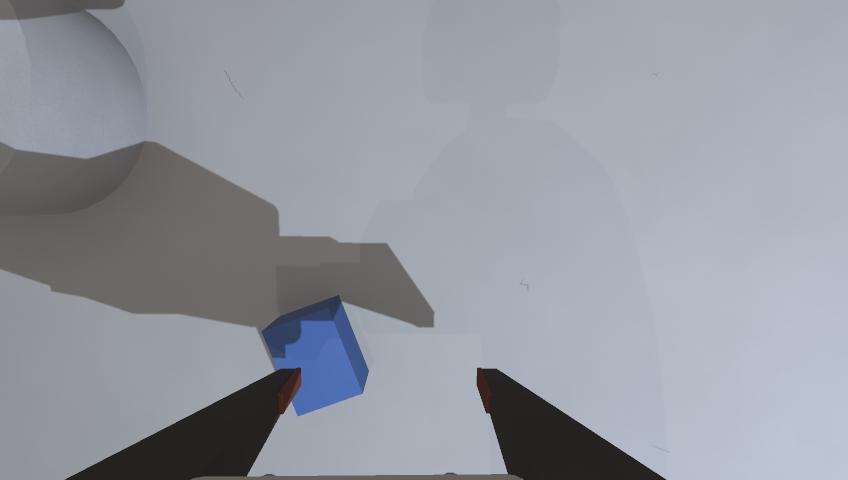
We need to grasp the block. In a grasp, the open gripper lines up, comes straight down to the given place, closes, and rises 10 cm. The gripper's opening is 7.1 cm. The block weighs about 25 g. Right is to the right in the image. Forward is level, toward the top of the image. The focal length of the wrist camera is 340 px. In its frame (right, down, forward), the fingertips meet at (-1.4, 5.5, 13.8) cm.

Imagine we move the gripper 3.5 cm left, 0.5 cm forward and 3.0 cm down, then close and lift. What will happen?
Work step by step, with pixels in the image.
Open fingertips: (248, 336) and (394, 336)
Their height above the table: 0.5 cm
Way in: clear.
The fingers overlap it by 1.5 cm from their tips.
Width at the pads: 3.5 cm
Once gripped, the pads press on it about 15° from head-on.
Weight: about 25 g
Center of mass: (319, 352), 0.6 cm horizontally from the middle of where it's gripped
The pads can hold that.
Answer: It's held firmly, and lifts cleanly.

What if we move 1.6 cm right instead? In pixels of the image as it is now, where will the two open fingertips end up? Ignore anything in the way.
(342, 375) and (516, 375)

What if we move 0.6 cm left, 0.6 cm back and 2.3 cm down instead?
(304, 364) and (454, 364)

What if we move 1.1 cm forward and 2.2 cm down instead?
(316, 329) and (468, 329)
